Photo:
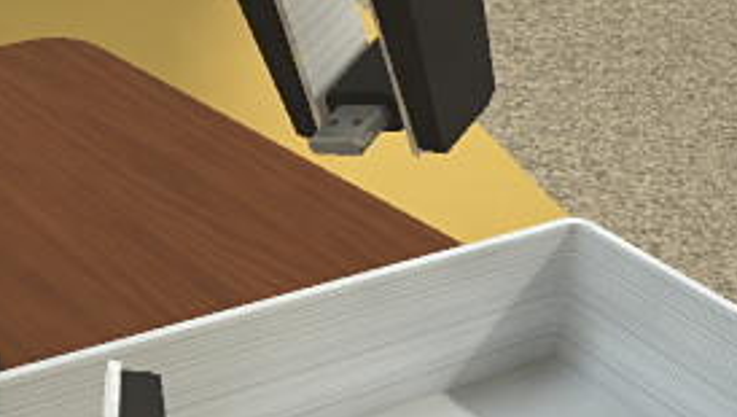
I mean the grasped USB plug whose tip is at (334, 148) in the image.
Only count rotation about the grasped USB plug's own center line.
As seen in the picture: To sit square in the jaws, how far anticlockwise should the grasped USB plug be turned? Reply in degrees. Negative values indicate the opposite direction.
-6.0

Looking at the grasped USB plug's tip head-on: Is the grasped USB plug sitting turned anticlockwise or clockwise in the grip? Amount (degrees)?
anticlockwise, 6.0°
